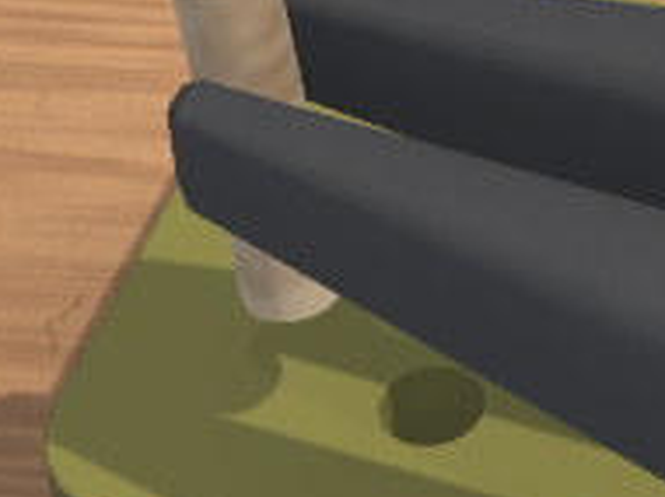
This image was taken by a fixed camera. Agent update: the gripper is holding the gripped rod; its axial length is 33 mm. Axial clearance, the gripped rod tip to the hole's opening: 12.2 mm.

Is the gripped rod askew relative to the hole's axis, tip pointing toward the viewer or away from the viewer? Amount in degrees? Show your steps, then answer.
If it were straight, the gripped rod would be seen about 44° from end-on
It's seen about 51° from end-on
Its rear end leans 51 - 44 = 7° away from the viewer, so its tip points toward the viewer
So: toward, 7 degrees

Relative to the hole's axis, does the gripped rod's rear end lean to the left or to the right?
left

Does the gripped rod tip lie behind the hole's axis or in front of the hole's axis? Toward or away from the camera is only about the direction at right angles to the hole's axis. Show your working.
Tip at (293, 288), hole at (432, 405)
Gap along the axis ≈ 12.2 mm
Pushed straight in, it lands at (311, 391)
Its miss has a component of 35.7 px away from the viewer
Scale that way ≈ 8.99 px/mm
Offset = 35.7 / 8.99 = 4.0 mm
So: behind
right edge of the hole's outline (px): (485, 396)
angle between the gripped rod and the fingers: 100 degrees
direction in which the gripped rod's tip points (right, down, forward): [0.08, 0.83, 0.55]
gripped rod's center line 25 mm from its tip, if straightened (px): (255, 64)
